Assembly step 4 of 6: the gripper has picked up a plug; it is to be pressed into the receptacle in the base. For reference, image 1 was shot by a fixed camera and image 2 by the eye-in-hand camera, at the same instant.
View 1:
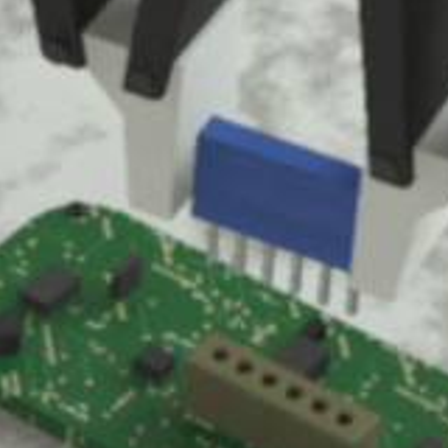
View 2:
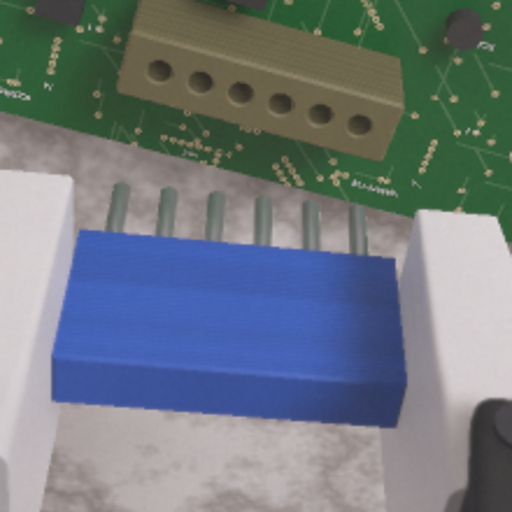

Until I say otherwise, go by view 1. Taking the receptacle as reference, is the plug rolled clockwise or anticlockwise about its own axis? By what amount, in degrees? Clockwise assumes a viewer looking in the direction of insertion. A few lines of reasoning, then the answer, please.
Across its leading end, its midline runs from x=207, y=259 to x=355, y=313
Matched to the receptacle, that would run from x=215, y=252 to x=348, y=322
So it's rolled about 10° anticlockwise
So: anticlockwise, 10°
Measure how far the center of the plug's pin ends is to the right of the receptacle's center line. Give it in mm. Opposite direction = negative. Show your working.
Leading end at x=281, y=286, receptacle at x=281, y=386
Gap along the axis ≈ 21.1 mm
Pushed straight in, it lands at x=275, y=382
Its miss has a component of 6.2 px to the left
Scale that way ≈ 5.97 px/mm
Offset = 6.2 / 5.97 = 1.0 mm
So: -1.0
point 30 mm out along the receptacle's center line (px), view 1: x=289, y=248
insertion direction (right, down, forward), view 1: [-0.03, 0.82, 0.57]
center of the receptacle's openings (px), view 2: x=260, y=100
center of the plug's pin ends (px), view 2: x=240, y=200
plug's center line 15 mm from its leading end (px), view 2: x=234, y=294
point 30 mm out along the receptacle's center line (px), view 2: x=246, y=256
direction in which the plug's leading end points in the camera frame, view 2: [-0.01, -0.60, 0.80]
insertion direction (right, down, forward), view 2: [0.01, -0.59, 0.81]
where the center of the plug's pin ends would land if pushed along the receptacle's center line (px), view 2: x=250, y=96
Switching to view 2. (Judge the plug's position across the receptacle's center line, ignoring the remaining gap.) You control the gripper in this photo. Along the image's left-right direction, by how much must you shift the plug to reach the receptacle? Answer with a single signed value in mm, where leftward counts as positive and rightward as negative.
-1.2 mm
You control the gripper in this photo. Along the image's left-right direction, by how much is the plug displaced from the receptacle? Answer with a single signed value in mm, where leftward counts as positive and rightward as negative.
+1.2 mm
